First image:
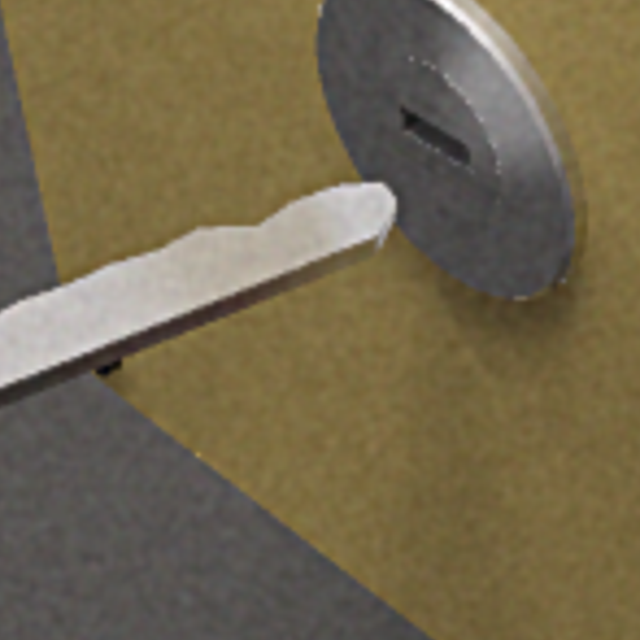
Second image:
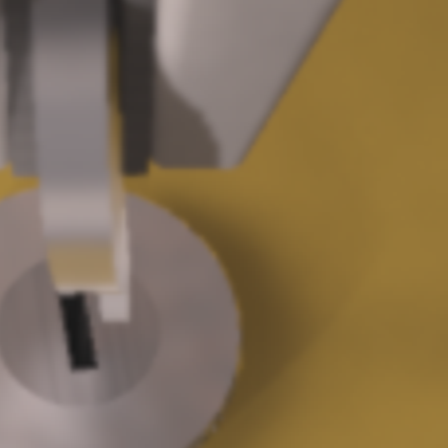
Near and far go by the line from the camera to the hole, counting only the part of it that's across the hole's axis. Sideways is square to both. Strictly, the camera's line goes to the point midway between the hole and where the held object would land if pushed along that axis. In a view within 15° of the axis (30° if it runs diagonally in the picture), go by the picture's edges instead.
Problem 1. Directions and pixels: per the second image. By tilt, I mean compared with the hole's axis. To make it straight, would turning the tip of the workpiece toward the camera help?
Yes
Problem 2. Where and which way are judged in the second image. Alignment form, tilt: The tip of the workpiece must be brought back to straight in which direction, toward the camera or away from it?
The tip must be brought back 10° toward the camera.
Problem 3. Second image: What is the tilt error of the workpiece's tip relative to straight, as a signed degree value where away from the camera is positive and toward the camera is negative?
+10°
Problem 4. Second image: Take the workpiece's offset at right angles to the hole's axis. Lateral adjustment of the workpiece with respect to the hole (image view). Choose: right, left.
Left
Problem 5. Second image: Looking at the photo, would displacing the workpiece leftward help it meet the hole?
Yes
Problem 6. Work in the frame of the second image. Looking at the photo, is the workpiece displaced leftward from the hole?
No
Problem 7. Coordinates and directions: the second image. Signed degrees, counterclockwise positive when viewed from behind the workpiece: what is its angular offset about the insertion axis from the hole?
-9
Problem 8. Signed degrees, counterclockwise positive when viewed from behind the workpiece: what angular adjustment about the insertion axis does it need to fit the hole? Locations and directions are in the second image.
+9
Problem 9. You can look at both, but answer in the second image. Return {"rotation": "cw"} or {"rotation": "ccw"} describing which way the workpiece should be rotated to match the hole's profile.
{"rotation": "ccw"}
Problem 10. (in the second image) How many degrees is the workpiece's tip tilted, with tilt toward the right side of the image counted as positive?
5°
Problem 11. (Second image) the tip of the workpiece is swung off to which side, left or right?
right
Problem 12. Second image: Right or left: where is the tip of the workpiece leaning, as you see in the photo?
right
